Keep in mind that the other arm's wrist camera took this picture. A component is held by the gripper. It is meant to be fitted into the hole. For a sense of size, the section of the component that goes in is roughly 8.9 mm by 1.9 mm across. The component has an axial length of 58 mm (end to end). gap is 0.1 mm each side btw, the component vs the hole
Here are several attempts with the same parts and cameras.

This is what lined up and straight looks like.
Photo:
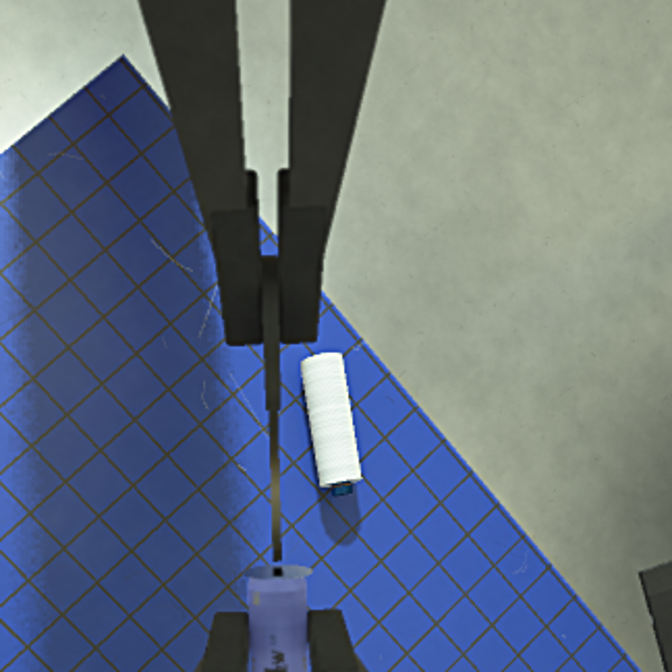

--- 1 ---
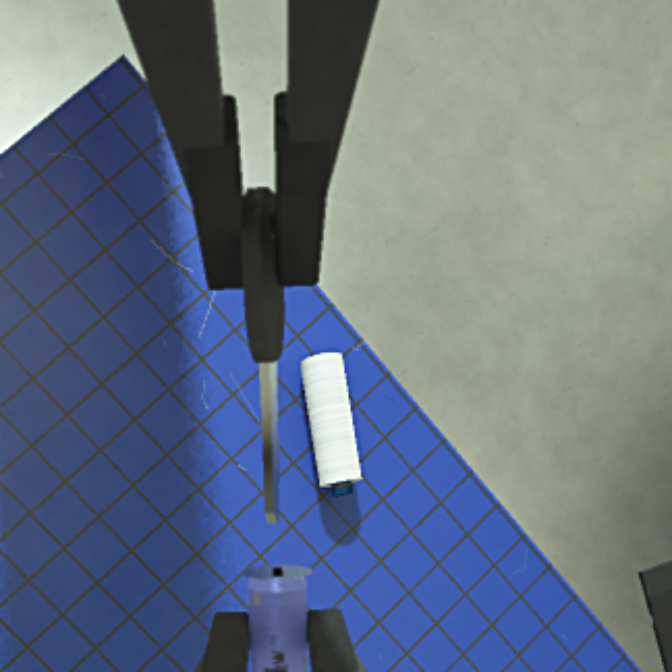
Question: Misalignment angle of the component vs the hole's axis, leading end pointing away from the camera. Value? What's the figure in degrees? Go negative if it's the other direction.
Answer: 8
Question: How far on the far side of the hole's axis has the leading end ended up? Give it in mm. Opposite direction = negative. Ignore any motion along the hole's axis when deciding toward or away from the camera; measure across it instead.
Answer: -4

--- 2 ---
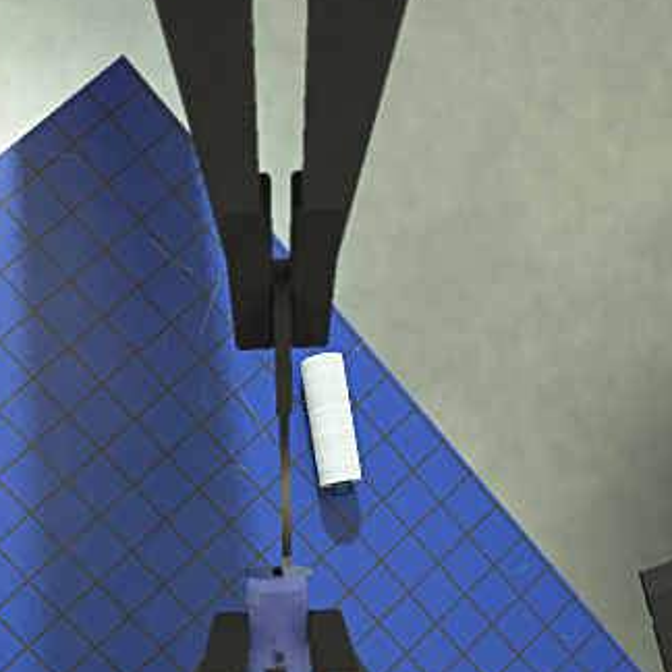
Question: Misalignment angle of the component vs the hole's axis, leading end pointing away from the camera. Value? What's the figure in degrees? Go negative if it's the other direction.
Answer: 0
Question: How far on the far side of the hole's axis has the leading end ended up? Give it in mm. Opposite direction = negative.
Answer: -2

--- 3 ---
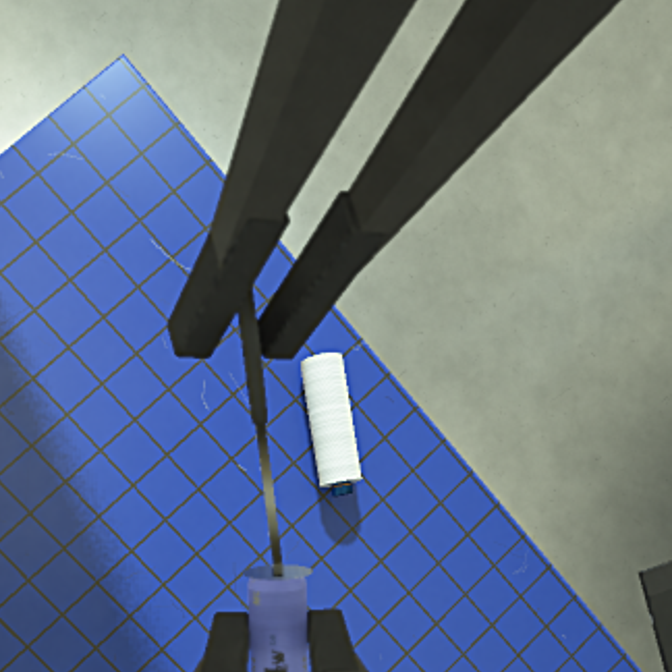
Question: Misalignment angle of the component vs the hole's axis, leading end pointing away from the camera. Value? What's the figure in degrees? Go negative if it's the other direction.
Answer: 0
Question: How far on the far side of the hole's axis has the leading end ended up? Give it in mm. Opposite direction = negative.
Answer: -3

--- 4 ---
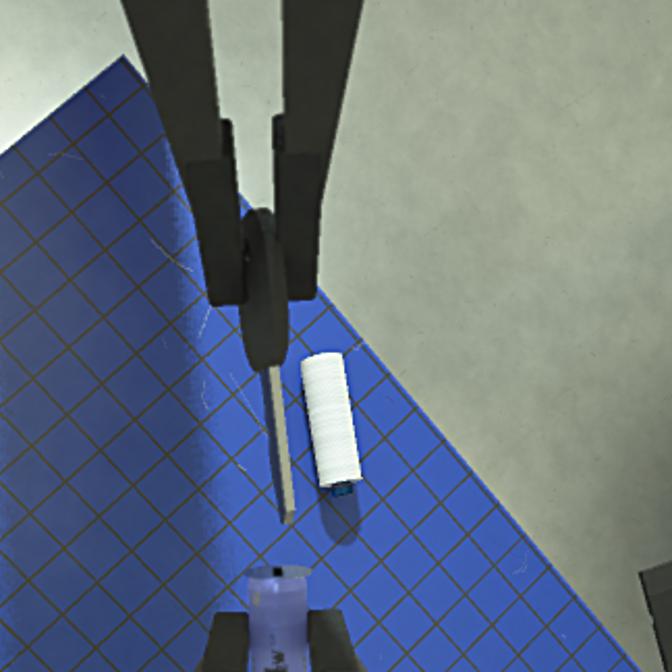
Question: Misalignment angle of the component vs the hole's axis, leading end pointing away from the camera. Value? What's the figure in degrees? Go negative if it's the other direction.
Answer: 0
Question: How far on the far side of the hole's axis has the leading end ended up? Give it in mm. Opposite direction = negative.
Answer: 0

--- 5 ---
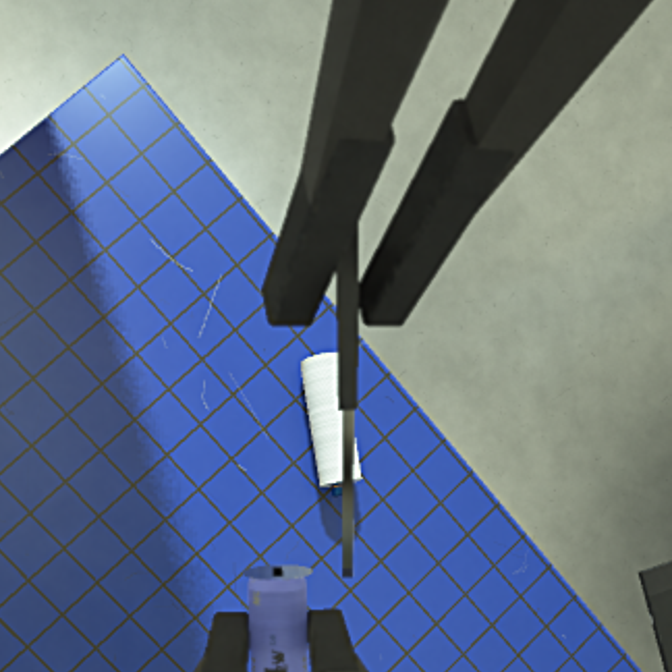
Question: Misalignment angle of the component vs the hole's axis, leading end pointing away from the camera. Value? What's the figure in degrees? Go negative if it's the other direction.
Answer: 8
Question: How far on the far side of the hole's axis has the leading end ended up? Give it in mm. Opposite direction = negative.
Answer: -16

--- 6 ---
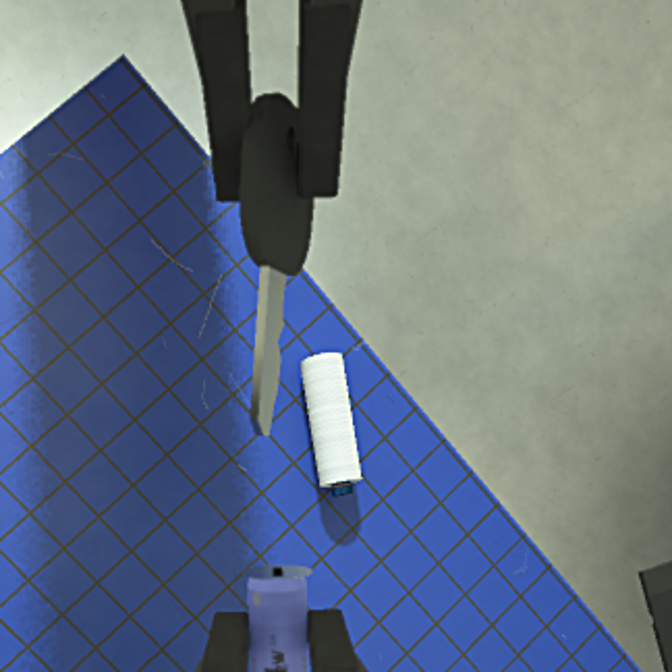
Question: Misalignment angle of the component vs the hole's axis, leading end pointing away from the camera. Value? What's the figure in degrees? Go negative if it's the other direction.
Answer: 2
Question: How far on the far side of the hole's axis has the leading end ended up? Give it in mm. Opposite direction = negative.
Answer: 2

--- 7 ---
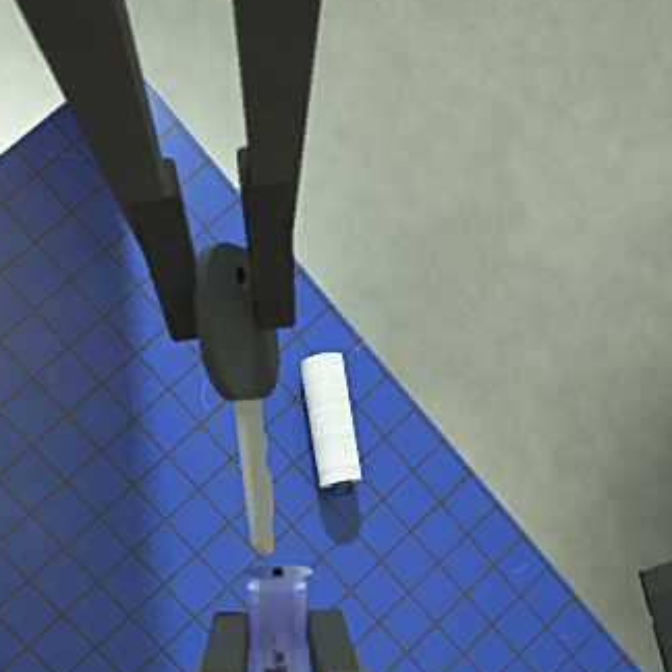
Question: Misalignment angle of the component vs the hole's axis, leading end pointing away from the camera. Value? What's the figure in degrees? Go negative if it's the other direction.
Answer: 0
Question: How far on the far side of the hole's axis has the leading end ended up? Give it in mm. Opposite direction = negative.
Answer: -3
